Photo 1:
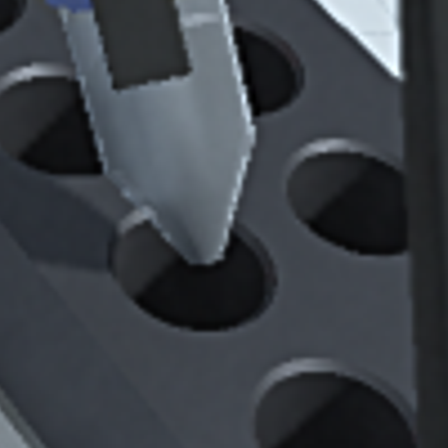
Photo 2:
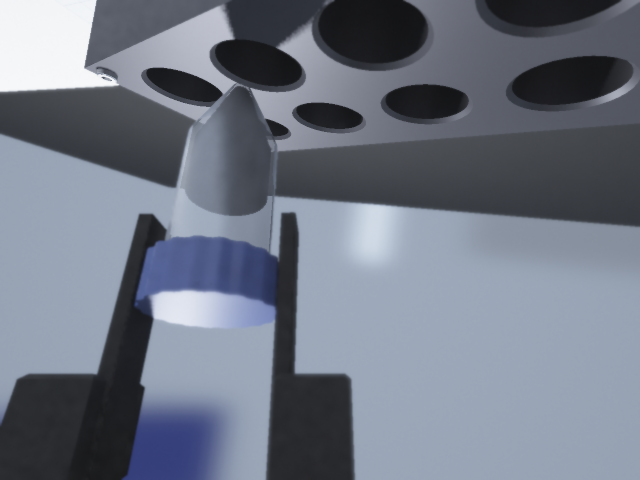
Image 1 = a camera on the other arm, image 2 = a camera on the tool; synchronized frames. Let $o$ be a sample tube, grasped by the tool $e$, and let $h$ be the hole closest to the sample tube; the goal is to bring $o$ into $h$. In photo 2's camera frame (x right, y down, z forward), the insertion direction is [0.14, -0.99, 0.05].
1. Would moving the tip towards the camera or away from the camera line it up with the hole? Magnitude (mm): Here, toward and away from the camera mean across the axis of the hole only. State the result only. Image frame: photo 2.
towards, 1.3 mm
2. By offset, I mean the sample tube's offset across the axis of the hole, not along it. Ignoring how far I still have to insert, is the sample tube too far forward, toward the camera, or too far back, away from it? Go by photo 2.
It's too far back.
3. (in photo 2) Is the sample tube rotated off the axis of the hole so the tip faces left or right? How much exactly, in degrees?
left, 1.3 degrees
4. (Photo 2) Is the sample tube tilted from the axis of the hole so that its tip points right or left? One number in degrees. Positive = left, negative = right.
+1.3
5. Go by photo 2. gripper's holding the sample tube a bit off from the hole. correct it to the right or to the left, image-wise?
to the right
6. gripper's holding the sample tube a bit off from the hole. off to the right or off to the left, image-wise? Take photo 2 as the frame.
to the left
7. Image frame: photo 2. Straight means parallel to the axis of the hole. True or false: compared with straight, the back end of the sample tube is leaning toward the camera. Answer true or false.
true
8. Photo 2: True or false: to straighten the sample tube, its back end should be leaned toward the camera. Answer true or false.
false
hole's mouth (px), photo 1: (192,265)
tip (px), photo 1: (204,253)
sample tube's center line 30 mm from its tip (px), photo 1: (166,101)
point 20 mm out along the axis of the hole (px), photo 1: (219,179)
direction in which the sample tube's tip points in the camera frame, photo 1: [0.20, 0.84, 0.51]
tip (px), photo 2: (241,91)
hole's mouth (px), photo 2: (258,69)
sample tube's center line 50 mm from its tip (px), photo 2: (220,241)
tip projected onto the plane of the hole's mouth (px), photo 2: (245,67)
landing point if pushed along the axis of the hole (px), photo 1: (194,284)
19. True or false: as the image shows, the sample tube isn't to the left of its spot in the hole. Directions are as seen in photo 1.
True
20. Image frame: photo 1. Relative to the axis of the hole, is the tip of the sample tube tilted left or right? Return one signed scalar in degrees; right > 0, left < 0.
+24.8
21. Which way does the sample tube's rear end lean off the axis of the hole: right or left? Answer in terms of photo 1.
left
